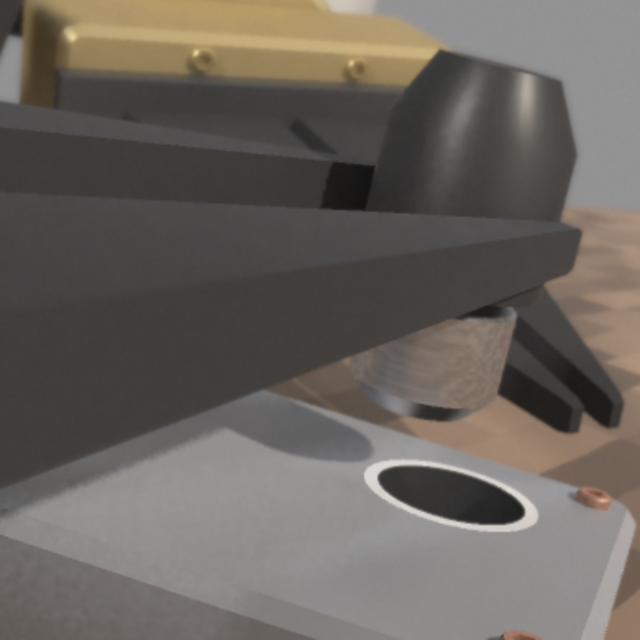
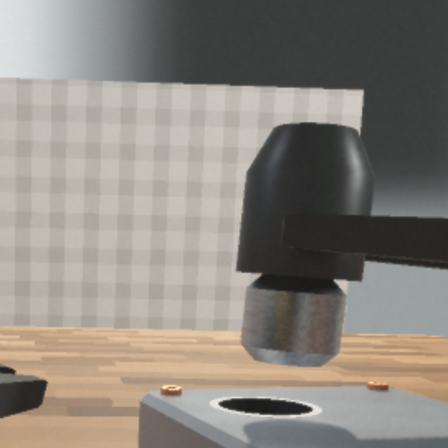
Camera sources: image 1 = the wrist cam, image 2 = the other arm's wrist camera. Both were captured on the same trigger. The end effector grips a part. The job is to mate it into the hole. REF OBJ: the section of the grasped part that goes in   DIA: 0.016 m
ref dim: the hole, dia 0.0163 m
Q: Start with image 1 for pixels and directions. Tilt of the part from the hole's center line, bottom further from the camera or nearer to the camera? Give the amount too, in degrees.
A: further, 3°

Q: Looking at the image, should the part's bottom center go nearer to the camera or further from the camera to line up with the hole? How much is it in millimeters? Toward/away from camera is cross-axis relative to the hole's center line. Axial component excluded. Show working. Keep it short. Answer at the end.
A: Image 1: bottom at (417, 401), hole at (451, 494)
Image 2: bottom at (287, 362), hole at (265, 406)
Let g be the gap along the axis, d the offset away from image 1's camera, and s the offset to the right in image 1
s ≈ -6.1 mm
In image 1 it looks 8.4 mm out along the axis: 0.95 g + 0.31 d + 0.01 s = 8.4
In image 2 it looks 3.1 mm across the axis (right is positive): -0.78 d - 0.63 s = 3.1
Solving: g = 8.6 mm, d = 1.0 mm
Answer: nearer, 1.0 mm

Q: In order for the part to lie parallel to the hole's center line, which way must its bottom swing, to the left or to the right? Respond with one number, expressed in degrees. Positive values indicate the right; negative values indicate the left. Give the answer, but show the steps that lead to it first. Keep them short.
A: Bottom at (417, 401)
30 mm back along its center line: (485, 129)
If it were straight, that would be at (490, 129)
The difference has a component of 4.7 px to the left
At about 9.67 px/mm, that's 4.7 / 9.67 = 0.5 mm
Its top leans asin(0.5 / 30) = 1° that way, so its bottom points to the right
Answer: -1
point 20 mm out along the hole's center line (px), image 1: (500, 315)
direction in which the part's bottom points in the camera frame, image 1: [-0.25, 0.96, 0.14]
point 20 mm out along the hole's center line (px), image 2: (272, 290)
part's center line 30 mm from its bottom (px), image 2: (309, 175)
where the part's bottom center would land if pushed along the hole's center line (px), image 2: (283, 413)
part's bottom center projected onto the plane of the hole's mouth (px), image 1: (397, 477)

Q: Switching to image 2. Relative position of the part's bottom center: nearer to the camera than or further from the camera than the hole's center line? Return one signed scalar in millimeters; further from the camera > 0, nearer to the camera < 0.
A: -5.3

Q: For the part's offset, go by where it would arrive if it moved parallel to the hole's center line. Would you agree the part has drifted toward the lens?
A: Yes

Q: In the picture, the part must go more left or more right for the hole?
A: More left
